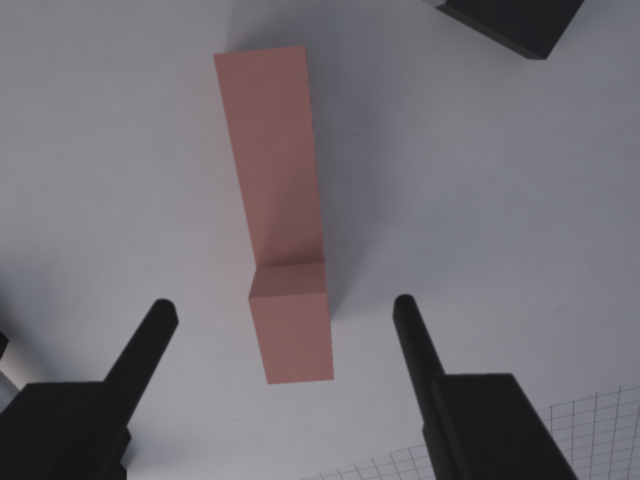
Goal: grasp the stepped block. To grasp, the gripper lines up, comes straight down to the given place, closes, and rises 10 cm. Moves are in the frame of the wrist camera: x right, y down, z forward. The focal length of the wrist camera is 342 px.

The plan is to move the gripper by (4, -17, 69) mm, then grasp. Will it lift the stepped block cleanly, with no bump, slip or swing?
Yes

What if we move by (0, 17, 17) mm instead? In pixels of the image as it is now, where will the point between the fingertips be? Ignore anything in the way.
(290, 346)

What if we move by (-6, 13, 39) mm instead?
(280, 320)

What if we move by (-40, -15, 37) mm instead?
(196, 255)

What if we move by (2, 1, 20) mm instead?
(297, 299)
